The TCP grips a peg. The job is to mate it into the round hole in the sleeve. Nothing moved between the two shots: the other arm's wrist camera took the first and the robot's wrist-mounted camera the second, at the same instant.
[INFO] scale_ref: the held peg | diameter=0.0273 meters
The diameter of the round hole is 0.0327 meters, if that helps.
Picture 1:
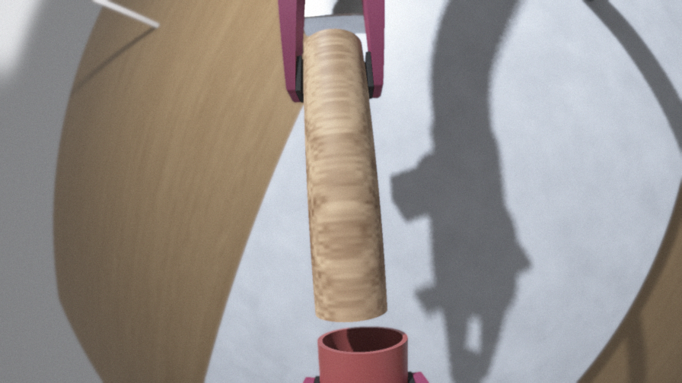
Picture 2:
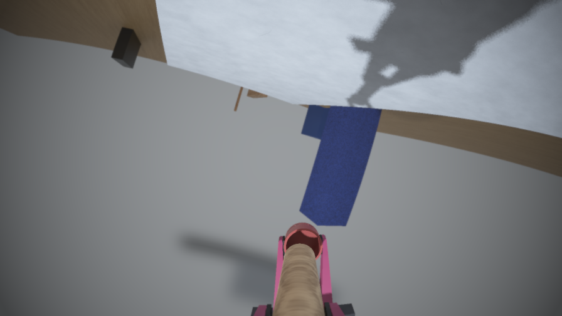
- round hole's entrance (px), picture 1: (362, 338)
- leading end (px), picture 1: (351, 311)
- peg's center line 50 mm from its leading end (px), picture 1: (342, 181)
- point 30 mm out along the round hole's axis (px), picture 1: (359, 267)
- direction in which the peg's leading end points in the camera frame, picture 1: [0.07, 0.99, -0.16]
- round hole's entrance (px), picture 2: (303, 247)
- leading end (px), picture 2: (299, 257)
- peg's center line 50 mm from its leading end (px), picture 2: (299, 283)
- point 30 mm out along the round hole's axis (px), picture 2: (304, 256)
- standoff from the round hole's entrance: 1.3 cm
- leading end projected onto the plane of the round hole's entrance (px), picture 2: (299, 253)
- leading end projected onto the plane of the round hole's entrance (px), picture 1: (352, 343)

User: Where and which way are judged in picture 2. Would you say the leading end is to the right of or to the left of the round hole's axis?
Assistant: left

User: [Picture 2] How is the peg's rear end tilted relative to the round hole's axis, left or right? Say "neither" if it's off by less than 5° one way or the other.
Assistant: neither

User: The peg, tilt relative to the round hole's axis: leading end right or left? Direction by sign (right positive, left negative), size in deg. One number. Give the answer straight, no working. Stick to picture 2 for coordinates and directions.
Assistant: 2

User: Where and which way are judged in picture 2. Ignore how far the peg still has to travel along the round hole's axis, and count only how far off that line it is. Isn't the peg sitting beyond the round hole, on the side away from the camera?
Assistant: Yes

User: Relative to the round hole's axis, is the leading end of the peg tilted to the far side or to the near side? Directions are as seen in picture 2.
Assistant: near side

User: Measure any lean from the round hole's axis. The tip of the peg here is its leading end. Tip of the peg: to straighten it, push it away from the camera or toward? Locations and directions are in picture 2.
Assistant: Away
